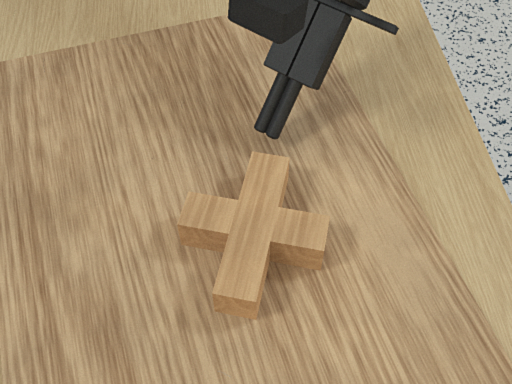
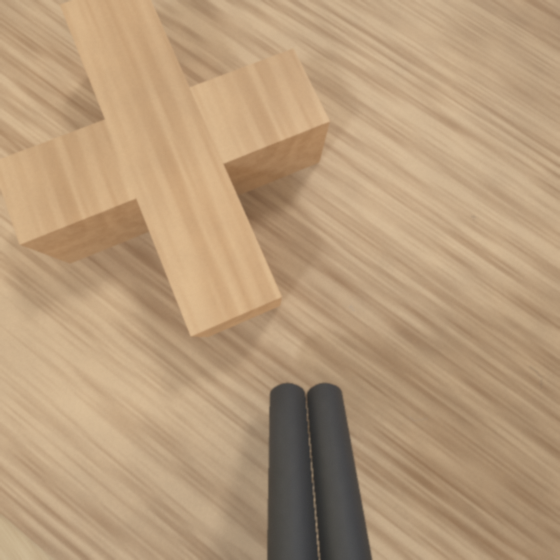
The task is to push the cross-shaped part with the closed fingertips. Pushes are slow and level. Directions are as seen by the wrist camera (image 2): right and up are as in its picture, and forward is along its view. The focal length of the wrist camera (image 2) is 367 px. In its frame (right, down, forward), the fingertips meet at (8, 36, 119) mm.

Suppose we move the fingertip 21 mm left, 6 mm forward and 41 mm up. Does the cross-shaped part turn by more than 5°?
No
